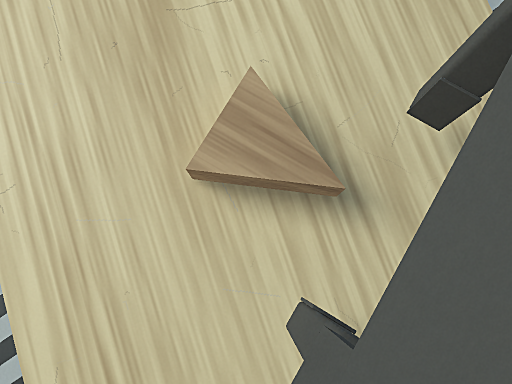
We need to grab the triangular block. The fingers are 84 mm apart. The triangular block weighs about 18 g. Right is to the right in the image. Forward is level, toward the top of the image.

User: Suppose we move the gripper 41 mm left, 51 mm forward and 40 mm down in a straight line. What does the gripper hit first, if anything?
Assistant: The table
